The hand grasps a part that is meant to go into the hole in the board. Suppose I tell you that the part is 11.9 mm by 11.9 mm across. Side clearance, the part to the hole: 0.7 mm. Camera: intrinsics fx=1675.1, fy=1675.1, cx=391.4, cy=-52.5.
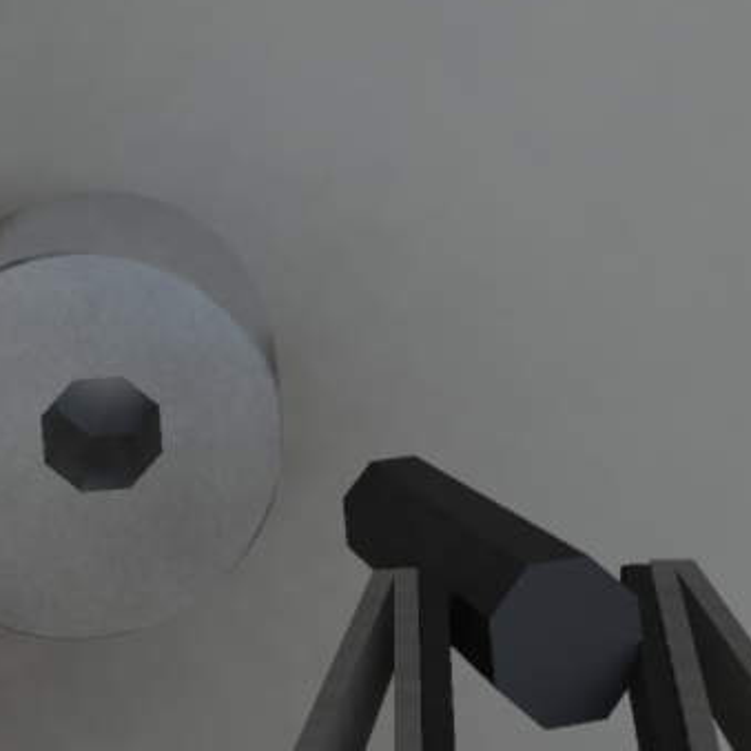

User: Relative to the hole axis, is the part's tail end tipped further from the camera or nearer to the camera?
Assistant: Nearer

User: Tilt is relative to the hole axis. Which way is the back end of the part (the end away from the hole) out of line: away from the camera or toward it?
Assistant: Toward it

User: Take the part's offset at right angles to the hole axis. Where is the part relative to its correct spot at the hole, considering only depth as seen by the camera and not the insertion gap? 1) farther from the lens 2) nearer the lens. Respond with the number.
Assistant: 1

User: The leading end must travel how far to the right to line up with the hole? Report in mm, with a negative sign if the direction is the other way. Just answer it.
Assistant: -32.2

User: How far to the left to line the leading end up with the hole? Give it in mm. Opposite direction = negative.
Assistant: 32.2

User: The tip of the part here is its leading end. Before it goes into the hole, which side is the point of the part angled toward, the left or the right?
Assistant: It's angled toward the left.
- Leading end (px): (398, 514)
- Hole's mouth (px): (102, 434)
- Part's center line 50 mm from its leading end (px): (536, 618)
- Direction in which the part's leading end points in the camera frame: [-0.22, 0.16, 0.96]
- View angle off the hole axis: 22°
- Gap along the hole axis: 13.0 mm
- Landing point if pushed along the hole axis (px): (385, 465)
